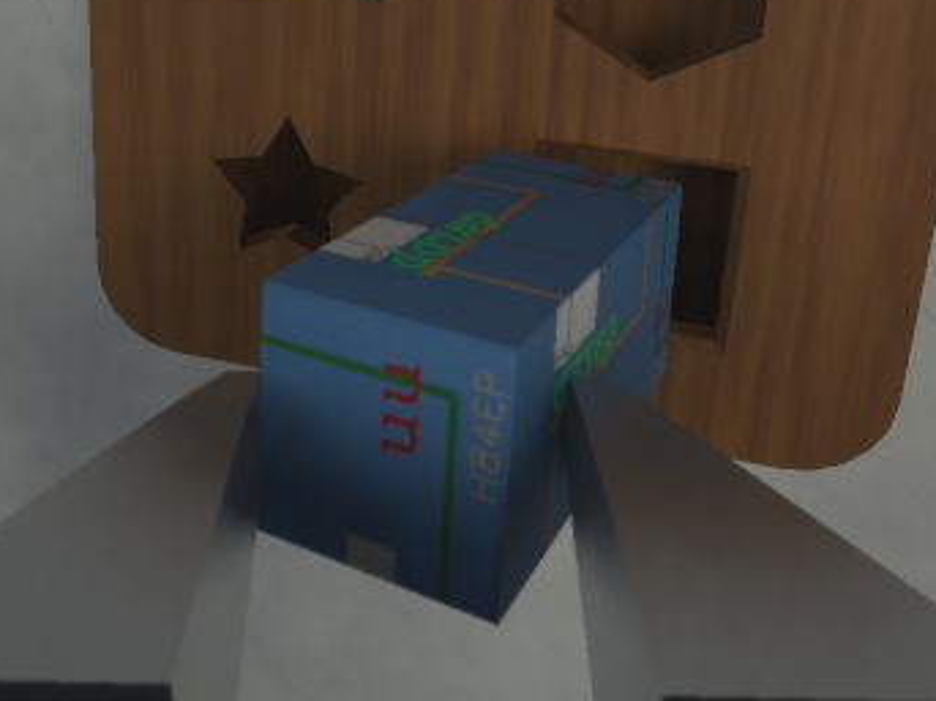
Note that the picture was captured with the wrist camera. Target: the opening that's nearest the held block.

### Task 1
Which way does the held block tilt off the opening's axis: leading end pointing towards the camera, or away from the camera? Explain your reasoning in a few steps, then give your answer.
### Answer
Leading end at (579, 256)
50 mm back along its center line: (452, 374)
If it were straight, that would be at (545, 442)
The difference has a component of 37.8 px towards the camera
At about 6.91 px/mm, that's 37.8 / 6.91 = 5.5 mm
Its rear end leans asin(5.5 / 50) = 6° that way, so its leading end points away from the camera
Final answer: Away

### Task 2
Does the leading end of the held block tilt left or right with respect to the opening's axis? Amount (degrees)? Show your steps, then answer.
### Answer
Leading end at (579, 256)
50 mm back along its center line: (452, 374)
If it were straight, that would be at (545, 442)
The difference has a component of 101.3 px left
At about 8.12 px/mm, that's 101.3 / 8.12 = 12.5 mm
Its rear end leans asin(12.5 / 50) = 14° that way, so its leading end points right
Final answer: Right, 14°

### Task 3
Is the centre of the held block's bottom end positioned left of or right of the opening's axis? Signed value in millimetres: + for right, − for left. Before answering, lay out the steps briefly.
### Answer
Leading end at (579, 256), opening at (630, 247)
Gap along the axis ≈ 14.8 mm
Pushed straight in, it lands at (586, 218)
Its miss has a component of 47.4 px left
Scale that way ≈ 5.83 px/mm
Offset = 47.4 / 5.83 = 8.1 mm
Final answer: -8.1

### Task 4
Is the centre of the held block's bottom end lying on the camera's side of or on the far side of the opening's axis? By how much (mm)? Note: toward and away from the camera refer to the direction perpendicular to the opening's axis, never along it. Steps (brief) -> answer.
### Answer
Leading end at (579, 256), opening at (630, 247)
Gap along the axis ≈ 14.8 mm
Pushed straight in, it lands at (586, 218)
Its miss has a component of 21.0 px towards the camera
Scale that way ≈ 5.16 px/mm
Offset = 21.0 / 5.16 = 4.1 mm
Final answer: Camera's side, 4.1 mm

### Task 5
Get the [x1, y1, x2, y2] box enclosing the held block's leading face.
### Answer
[489, 152, 679, 366]

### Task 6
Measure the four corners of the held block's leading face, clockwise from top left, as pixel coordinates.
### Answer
(500, 152), (679, 186), (662, 366), (489, 321)

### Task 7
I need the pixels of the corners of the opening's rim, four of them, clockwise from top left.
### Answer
(544, 148), (739, 174), (715, 346), (529, 314)

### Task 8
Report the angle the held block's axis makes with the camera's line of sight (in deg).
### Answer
26°

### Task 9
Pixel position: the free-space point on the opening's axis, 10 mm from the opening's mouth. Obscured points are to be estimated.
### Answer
(627, 274)

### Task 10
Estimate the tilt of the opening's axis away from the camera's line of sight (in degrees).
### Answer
26°
